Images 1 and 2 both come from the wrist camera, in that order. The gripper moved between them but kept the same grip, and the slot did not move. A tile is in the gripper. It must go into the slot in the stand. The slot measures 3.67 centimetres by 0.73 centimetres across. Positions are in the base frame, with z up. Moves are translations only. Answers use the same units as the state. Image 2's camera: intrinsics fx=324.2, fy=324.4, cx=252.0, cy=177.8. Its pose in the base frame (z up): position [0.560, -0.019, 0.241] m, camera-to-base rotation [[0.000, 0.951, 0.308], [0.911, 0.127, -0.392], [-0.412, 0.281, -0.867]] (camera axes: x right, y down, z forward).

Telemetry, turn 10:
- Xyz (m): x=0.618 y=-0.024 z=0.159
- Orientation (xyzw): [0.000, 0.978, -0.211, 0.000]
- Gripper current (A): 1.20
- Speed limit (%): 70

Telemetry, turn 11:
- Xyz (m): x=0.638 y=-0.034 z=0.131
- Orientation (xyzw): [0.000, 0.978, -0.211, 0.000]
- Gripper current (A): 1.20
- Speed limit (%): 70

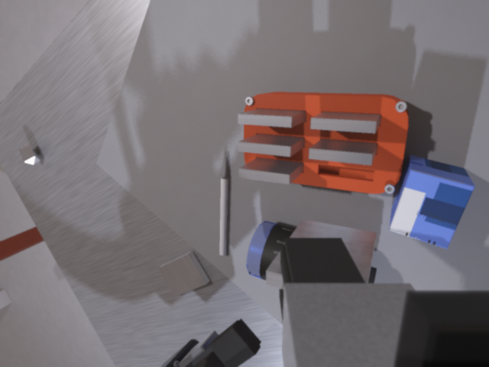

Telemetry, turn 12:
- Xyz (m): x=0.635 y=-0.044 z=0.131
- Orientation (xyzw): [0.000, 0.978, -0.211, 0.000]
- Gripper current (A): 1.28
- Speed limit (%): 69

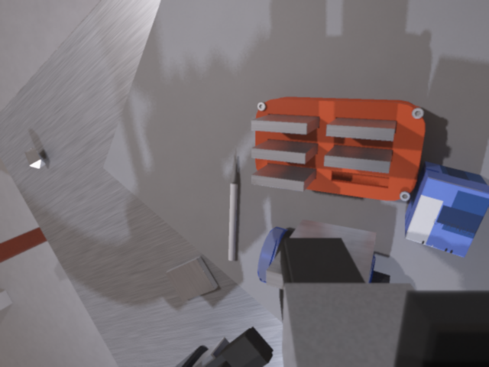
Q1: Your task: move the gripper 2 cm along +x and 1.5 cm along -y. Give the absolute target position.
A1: x=0.655 y=-0.059 z=0.131
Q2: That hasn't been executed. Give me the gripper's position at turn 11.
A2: x=0.638 y=-0.034 z=0.131
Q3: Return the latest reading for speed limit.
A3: 69%
